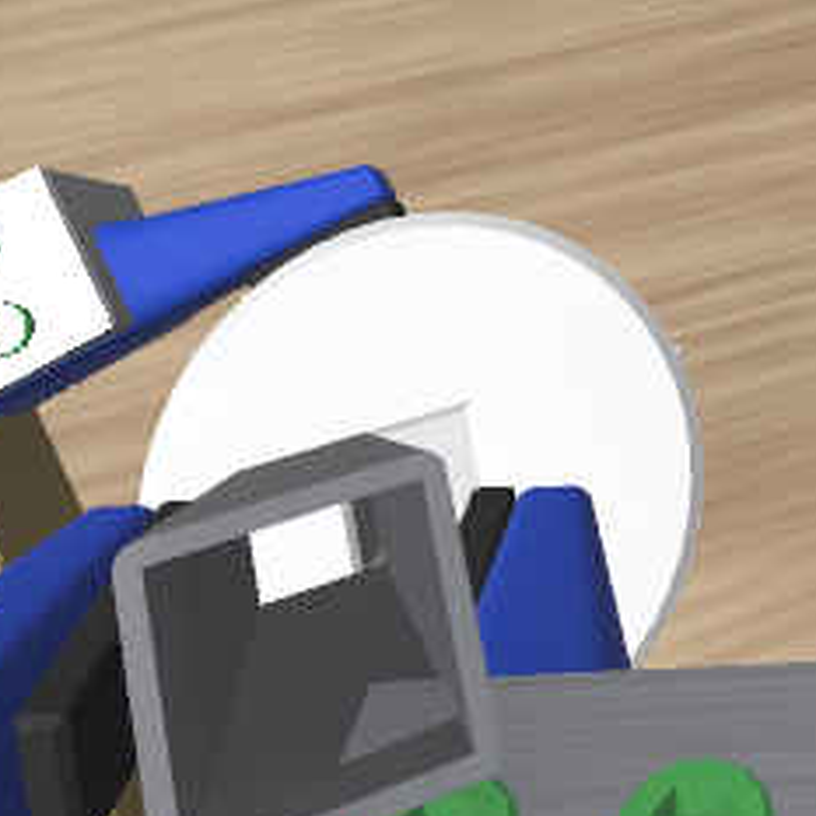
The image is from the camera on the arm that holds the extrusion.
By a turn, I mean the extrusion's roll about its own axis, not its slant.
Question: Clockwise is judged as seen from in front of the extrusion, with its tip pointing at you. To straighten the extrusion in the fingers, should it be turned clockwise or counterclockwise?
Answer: counterclockwise
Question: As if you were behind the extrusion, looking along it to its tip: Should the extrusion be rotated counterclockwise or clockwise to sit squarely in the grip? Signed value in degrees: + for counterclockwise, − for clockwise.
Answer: -15
